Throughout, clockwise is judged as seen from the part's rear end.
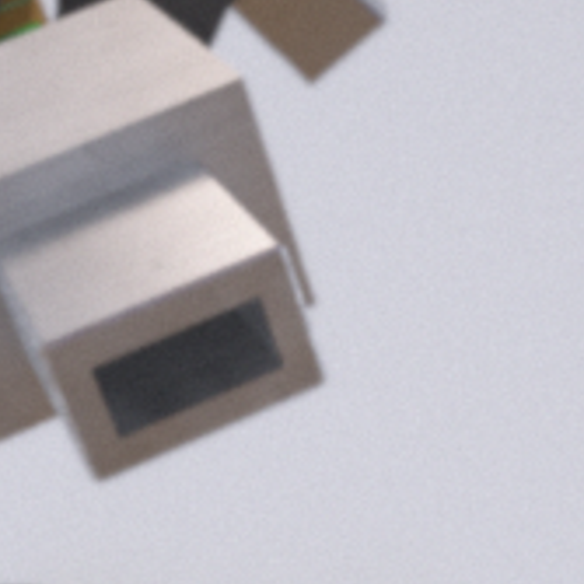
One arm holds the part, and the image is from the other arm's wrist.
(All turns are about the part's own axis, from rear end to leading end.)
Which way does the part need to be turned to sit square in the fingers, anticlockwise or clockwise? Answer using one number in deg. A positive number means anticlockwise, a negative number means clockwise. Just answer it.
-28

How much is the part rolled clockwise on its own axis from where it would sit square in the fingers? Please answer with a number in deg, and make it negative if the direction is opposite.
-28
